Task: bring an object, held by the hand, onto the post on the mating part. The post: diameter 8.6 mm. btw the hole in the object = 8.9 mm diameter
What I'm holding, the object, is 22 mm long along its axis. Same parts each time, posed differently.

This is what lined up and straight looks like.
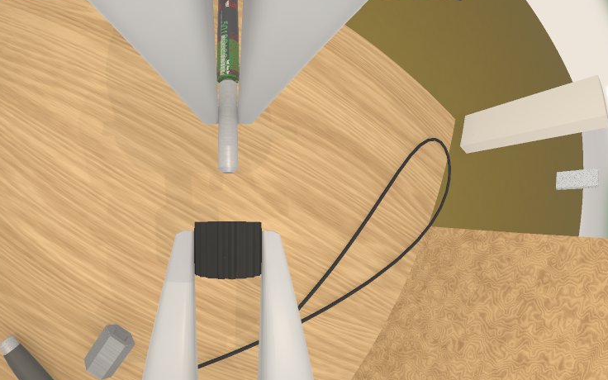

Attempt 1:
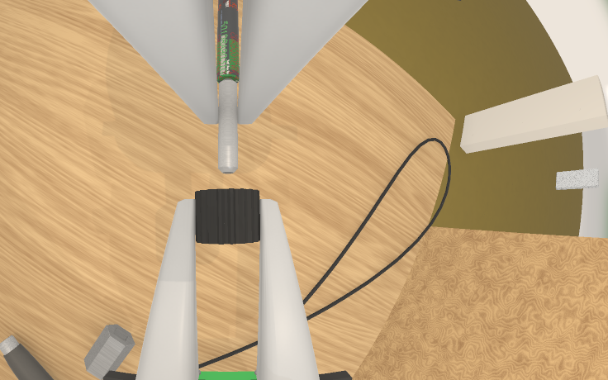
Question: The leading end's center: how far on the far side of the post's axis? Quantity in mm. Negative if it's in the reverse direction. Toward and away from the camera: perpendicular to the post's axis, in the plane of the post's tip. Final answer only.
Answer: 3.8

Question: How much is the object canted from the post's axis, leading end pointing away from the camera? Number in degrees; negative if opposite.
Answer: -2.9
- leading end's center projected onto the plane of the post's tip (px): [227, 174]

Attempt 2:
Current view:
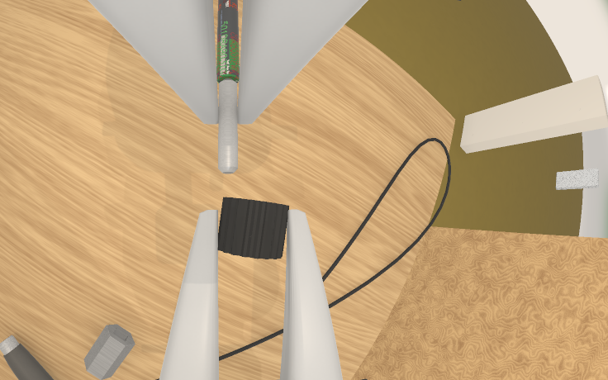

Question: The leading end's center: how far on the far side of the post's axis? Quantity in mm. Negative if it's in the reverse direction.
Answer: -0.1

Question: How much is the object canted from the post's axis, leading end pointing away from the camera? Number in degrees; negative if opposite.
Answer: -3.8
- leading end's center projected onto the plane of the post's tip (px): [255, 172]

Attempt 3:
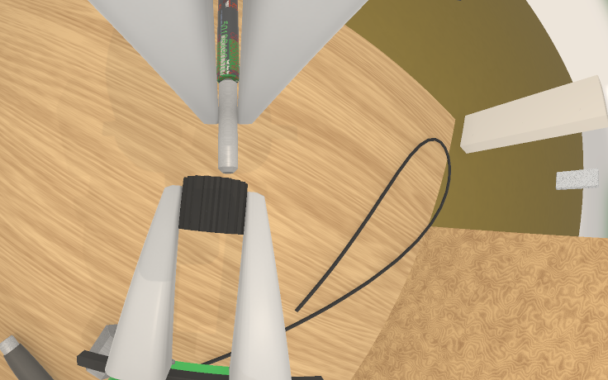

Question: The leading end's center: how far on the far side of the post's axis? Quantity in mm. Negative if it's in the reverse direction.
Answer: 2.7

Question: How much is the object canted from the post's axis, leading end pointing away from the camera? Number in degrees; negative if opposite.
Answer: -0.7
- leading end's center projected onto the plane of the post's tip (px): [215, 174]

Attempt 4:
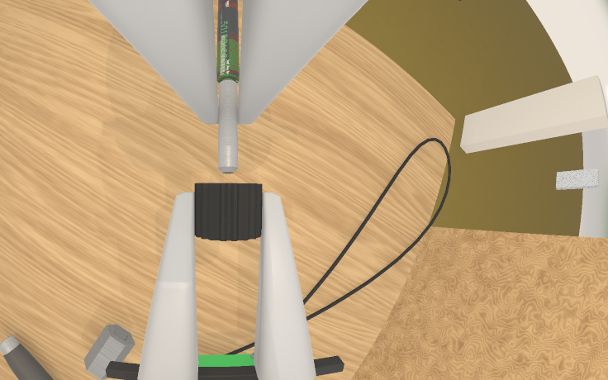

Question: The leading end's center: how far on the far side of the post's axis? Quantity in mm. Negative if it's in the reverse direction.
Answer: -2.3

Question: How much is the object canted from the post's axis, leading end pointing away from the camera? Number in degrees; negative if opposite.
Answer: -8.7
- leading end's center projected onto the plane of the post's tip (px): [228, 171]

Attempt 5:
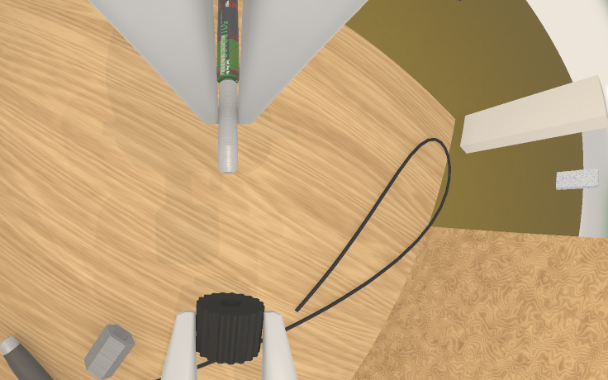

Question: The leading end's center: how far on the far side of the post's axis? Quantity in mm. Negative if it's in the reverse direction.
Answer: -3.6

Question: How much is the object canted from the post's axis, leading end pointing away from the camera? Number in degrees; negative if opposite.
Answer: -5.7
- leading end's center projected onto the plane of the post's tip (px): [230, 171]
